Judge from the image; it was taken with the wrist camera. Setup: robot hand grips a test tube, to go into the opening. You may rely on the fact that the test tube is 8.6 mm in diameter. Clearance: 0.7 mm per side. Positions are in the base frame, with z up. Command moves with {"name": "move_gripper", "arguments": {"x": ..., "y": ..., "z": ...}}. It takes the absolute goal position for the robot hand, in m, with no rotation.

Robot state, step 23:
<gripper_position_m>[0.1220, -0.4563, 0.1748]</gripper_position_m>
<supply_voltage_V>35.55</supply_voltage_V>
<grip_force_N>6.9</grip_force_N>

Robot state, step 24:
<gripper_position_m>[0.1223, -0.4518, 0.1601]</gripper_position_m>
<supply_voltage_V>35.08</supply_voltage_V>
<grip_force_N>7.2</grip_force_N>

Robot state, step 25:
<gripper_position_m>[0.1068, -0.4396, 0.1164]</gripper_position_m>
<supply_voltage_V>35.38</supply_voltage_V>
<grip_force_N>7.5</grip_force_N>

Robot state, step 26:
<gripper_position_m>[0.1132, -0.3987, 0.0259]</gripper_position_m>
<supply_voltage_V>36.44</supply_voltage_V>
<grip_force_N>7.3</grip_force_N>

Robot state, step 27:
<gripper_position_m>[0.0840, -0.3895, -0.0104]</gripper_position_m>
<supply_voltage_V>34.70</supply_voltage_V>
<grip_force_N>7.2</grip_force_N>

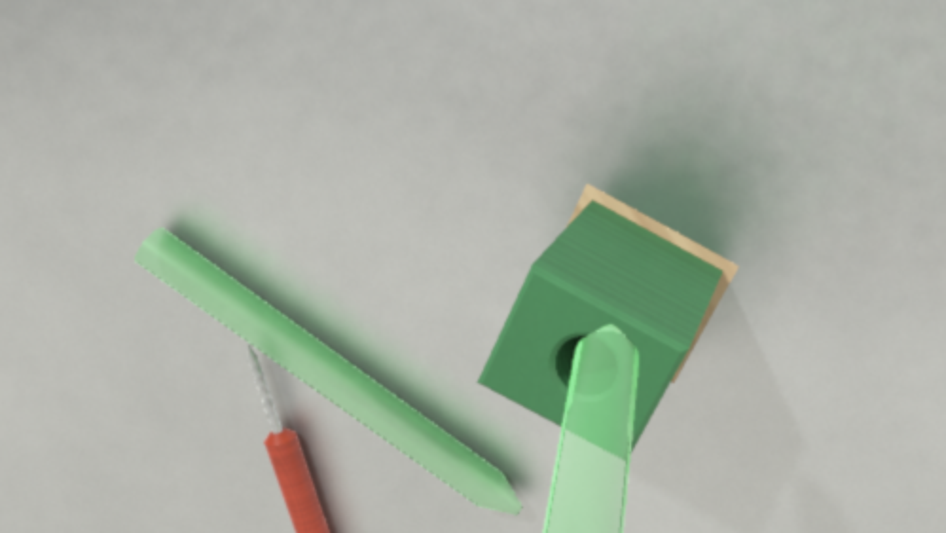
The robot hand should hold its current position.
{"name": "move_gripper", "arguments": {"x": 0.0840, "y": -0.3895, "z": -0.0104}}
